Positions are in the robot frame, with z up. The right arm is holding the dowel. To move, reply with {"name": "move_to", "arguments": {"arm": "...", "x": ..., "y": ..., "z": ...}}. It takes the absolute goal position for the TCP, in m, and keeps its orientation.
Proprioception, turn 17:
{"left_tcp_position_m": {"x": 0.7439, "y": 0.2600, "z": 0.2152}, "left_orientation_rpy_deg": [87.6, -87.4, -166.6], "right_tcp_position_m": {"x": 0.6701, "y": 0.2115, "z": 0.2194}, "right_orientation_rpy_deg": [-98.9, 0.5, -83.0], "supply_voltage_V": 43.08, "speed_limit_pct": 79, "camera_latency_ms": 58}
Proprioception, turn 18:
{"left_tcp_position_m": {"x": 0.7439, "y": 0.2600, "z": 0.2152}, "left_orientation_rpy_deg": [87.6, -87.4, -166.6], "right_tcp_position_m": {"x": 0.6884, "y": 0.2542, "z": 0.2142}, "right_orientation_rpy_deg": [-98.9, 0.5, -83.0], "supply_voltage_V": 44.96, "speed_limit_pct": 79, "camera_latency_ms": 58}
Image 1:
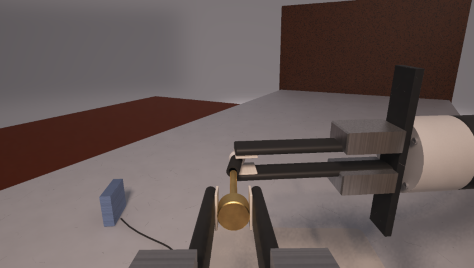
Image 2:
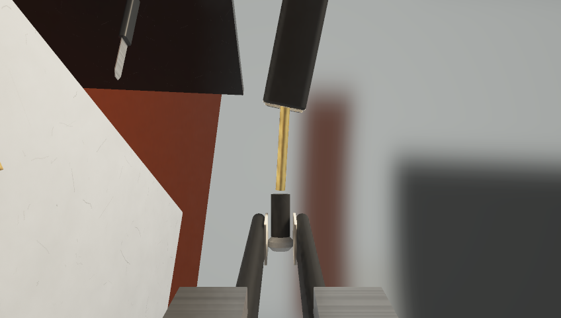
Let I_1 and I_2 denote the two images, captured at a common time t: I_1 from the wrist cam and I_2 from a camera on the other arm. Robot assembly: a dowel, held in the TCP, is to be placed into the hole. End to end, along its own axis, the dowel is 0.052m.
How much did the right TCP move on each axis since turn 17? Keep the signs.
{"x": 0.0183, "y": 0.0427, "z": -0.0052}
